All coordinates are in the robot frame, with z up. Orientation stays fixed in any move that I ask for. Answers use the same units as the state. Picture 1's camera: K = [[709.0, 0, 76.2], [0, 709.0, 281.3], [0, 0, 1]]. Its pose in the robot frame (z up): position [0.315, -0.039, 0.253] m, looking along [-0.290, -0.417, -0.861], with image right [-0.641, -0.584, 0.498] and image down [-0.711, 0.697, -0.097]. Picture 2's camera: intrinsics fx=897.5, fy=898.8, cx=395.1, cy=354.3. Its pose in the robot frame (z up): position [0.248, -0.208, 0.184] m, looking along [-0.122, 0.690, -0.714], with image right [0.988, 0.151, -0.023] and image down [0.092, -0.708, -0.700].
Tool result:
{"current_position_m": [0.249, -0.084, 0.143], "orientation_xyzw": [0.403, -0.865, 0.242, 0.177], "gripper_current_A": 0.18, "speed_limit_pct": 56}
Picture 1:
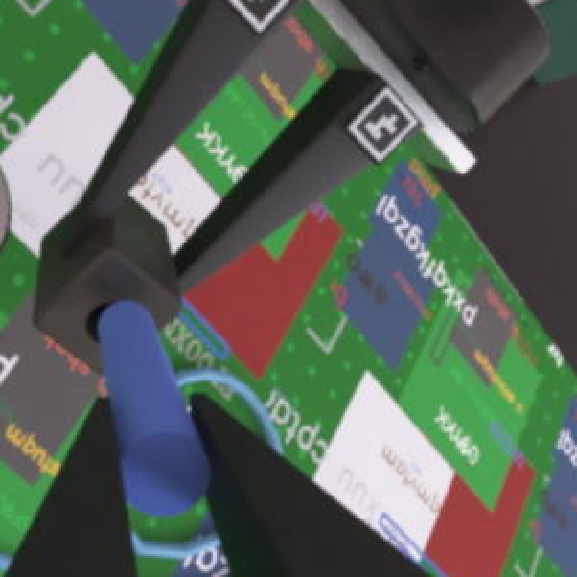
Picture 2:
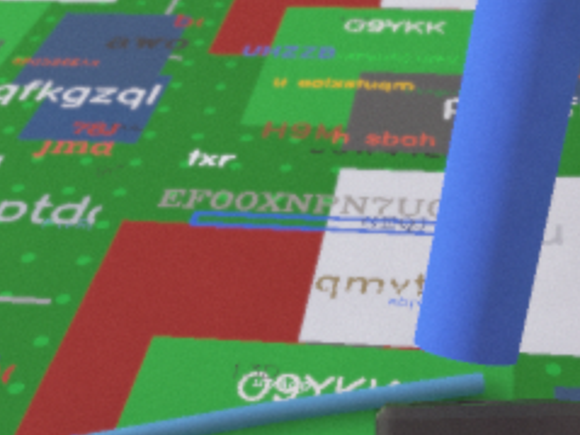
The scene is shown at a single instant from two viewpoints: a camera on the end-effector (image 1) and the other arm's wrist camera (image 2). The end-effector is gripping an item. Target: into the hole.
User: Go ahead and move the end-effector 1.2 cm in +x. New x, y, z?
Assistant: [0.261, -0.084, 0.143]
